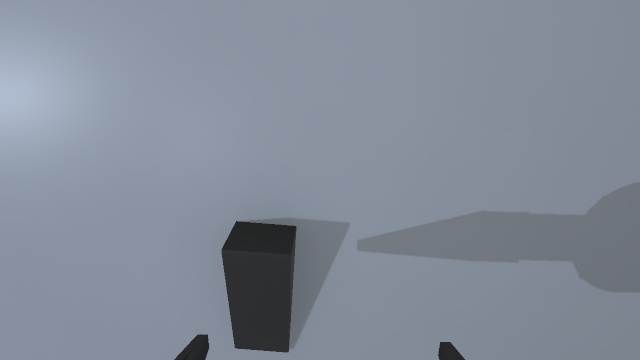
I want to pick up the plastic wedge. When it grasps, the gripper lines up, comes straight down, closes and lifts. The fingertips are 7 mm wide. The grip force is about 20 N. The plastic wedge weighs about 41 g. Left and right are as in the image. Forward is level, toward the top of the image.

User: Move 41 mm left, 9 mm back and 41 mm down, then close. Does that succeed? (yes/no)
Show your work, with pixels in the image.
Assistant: Open fingertips: (151, 294) and (330, 300)
Their height above the table: 27 mm
Way in: clear.
Between the pads: nothing. They close 4 mm short of it.
Answer: no

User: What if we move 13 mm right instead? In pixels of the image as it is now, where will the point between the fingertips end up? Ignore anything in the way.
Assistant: (357, 346)

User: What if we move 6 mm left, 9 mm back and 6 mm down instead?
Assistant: (309, 350)

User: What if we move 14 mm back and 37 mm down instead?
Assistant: (324, 311)
